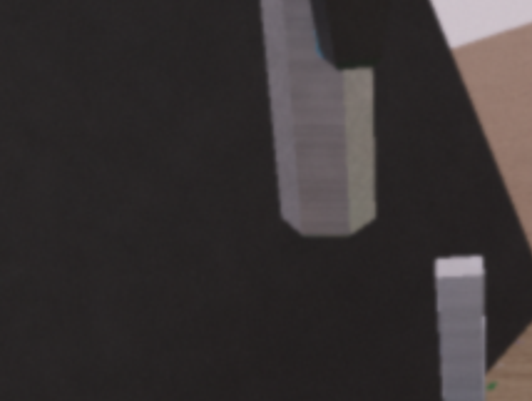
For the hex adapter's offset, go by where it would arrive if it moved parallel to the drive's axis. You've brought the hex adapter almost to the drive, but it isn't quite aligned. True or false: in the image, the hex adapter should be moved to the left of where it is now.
False

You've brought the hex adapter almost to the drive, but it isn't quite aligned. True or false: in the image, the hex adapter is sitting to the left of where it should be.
True

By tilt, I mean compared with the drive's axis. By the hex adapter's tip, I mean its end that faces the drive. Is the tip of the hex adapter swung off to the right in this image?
No.

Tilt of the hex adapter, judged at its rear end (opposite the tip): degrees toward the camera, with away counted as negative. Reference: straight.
4.0°

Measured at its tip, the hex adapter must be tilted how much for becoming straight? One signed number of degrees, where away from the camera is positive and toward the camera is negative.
-4.0°

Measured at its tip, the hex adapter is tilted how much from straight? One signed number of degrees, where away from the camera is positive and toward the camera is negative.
+4.0°

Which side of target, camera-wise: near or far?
Far.
